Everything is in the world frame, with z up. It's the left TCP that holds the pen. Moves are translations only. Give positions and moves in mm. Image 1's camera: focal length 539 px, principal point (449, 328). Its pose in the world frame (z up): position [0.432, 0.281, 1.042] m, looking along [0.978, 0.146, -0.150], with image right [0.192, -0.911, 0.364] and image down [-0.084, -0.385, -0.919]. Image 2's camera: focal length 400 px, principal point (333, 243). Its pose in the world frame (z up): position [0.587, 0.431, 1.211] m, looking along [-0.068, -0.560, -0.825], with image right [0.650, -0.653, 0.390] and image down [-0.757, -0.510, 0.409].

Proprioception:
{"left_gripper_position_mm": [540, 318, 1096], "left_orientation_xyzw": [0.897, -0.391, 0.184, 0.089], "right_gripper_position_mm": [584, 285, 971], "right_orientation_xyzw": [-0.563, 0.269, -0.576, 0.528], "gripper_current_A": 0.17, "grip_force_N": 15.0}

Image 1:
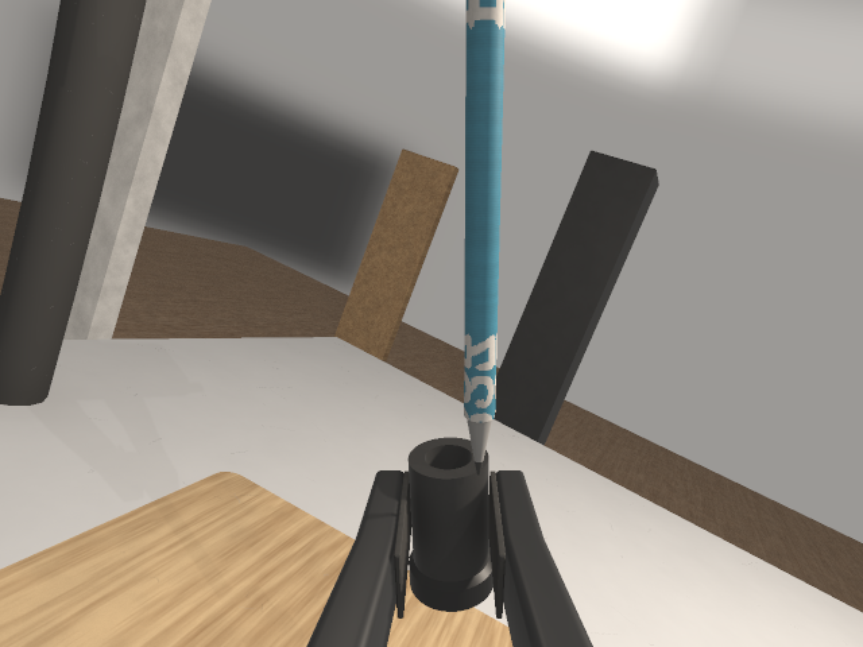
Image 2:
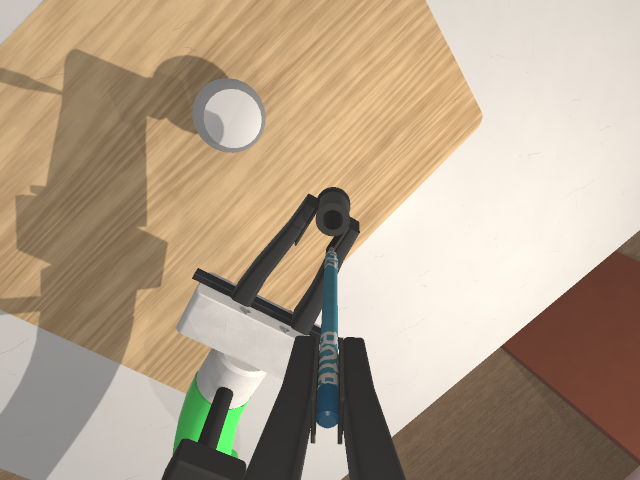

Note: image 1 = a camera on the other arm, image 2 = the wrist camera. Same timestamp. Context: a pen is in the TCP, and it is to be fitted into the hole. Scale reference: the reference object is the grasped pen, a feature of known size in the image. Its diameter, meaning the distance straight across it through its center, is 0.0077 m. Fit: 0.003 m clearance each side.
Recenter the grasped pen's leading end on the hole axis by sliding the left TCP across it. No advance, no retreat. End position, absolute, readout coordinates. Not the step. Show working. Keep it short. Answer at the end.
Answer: Now at [540, 318, 1096]
Move by [13, 11, -1]
x: 540 + 13 = 553
y: 318 + 11 = 329
z: 1096 - 1 = 1095
Final answer: [553, 329, 1095]
